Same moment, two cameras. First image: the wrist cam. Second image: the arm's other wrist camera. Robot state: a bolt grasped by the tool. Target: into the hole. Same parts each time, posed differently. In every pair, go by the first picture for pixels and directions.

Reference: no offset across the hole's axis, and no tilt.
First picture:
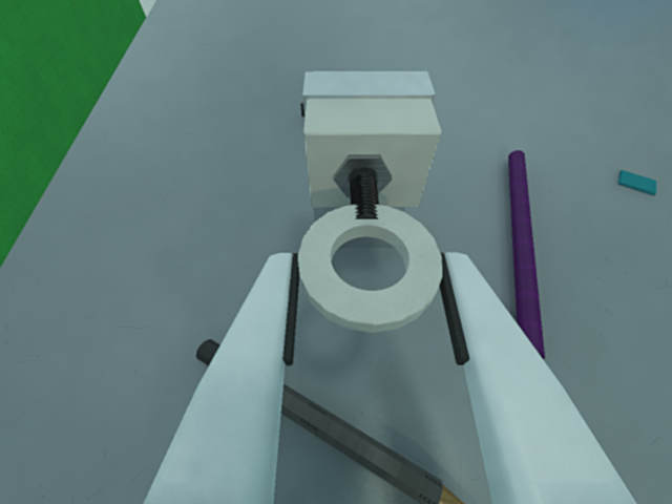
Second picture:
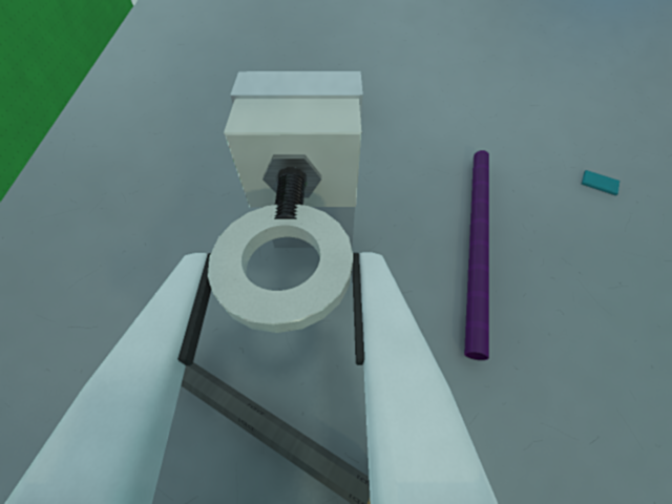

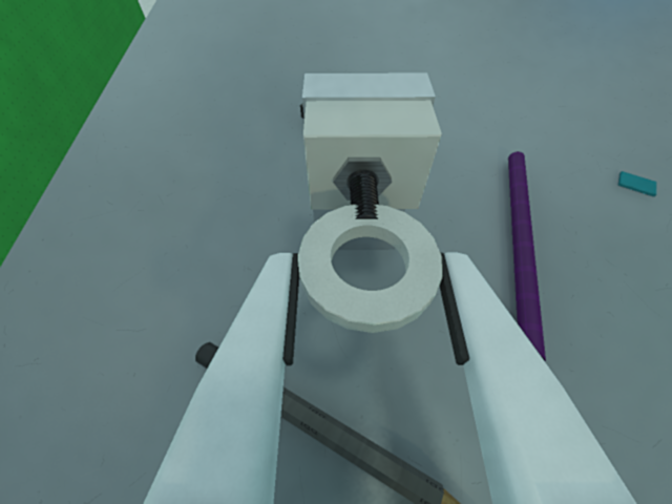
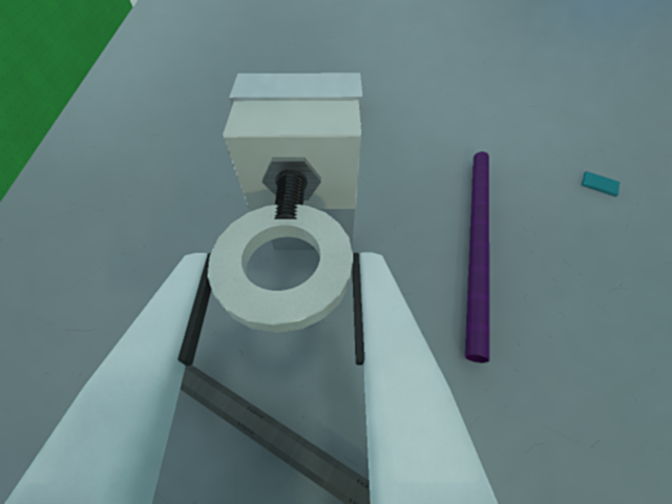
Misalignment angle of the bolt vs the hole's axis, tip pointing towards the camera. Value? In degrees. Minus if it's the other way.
+0.1

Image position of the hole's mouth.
(362, 182)

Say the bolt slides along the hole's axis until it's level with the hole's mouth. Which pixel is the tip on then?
(362, 181)

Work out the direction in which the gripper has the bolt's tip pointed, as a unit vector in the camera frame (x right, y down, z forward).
[0.00, -0.82, 0.57]

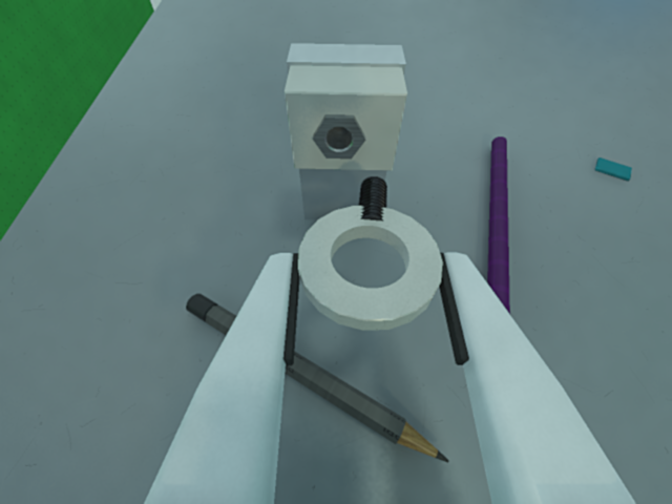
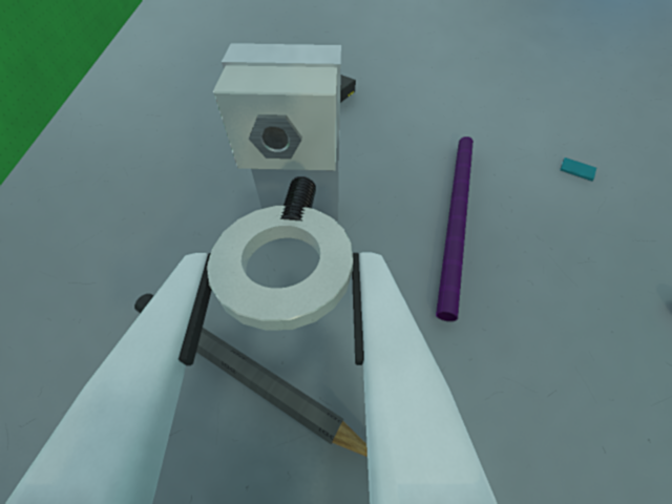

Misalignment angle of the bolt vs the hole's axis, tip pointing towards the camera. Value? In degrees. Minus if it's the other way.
-3.0

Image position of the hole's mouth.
(339, 139)

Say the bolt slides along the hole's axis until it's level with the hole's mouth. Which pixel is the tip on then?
(371, 146)

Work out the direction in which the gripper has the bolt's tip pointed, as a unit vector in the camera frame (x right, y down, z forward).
[0.12, -0.78, 0.61]

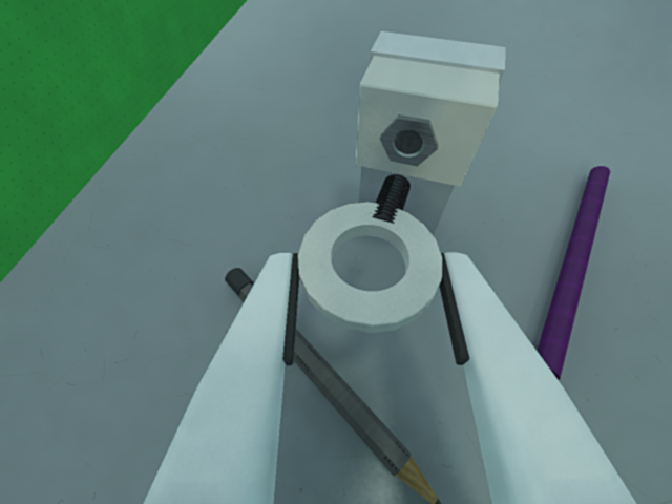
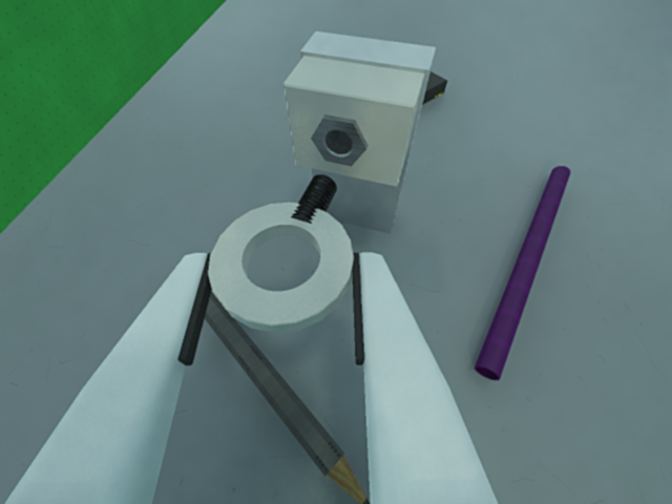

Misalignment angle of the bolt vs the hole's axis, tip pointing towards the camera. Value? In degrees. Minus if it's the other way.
+0.5

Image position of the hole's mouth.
(408, 143)

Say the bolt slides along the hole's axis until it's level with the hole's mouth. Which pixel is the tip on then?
(405, 155)

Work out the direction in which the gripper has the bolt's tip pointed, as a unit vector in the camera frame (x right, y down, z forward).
[0.35, -0.79, 0.51]

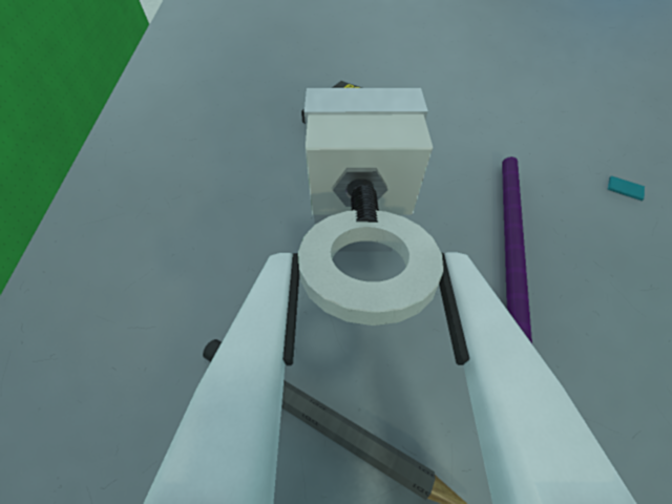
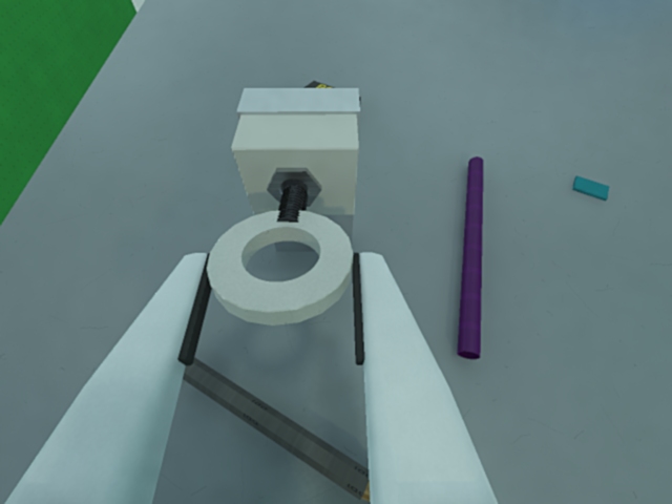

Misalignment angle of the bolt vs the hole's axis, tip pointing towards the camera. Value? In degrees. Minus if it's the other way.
-11.3

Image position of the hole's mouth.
(360, 190)

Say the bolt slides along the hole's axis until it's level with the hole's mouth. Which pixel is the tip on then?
(363, 187)

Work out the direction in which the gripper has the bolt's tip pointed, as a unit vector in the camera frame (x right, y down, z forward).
[0.02, -0.70, 0.72]
